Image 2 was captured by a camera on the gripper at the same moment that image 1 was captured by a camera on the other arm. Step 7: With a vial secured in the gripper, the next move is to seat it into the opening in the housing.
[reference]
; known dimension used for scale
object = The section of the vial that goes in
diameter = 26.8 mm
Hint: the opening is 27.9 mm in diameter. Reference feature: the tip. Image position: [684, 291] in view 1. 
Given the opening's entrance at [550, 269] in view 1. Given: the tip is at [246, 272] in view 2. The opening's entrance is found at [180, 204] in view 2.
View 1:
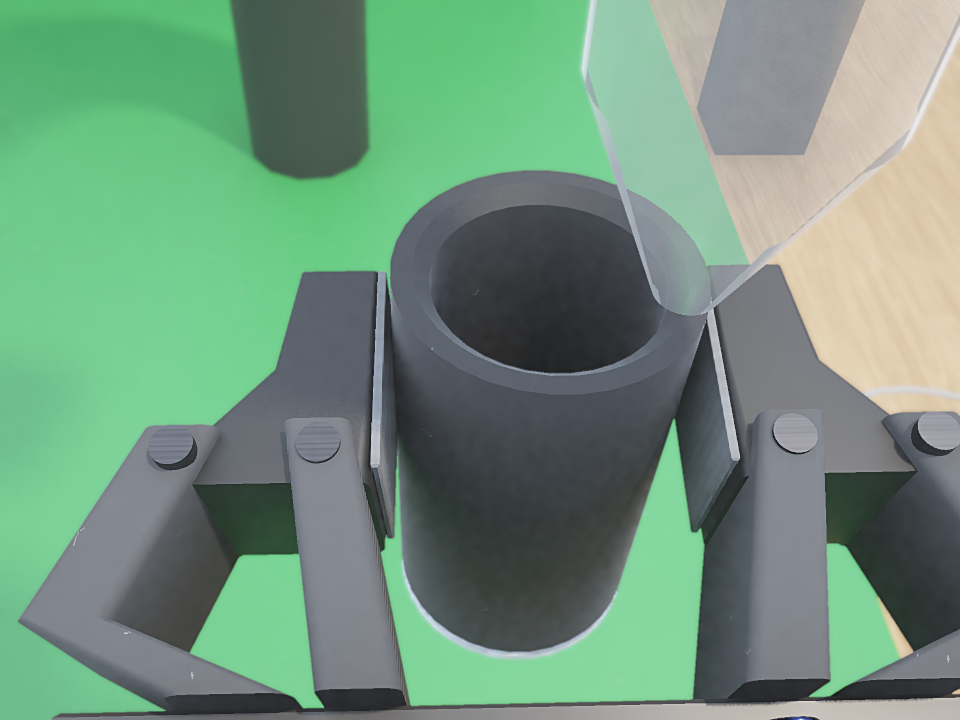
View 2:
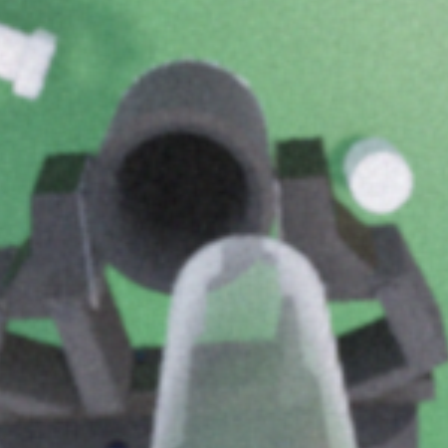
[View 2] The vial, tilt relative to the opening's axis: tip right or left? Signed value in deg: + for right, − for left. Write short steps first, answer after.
Tip at [246, 272]
50 mm back along its center line: [250, 361]
If it were straight, that would be at [250, 361]
The difference has a component of 0.0 px right
At about 6.39 px/mm, that's 0.0 / 6.39 = 0.0 mm
Its tail end leans asin(0.0 / 50) = 0° that way
Answer: 0
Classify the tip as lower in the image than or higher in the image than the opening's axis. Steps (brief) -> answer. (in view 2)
Tip at [246, 272], opening at [180, 204]
Gap along the axis ≈ 8.6 mm
Pushed straight in, it lands at [246, 259]
Its miss has a component of 55.1 px down in the image
Scale that way ≈ 5.03 px/mm
Offset = 55.1 / 5.03 = 11.0 mm
Answer: lower
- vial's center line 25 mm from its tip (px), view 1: [749, 70]
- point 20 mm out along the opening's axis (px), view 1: [570, 122]
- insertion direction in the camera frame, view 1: [-0.04, 0.65, 0.76]
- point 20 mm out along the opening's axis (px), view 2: [176, 231]
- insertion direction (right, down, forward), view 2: [0.01, -0.33, 0.94]
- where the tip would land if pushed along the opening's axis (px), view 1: [668, 348]
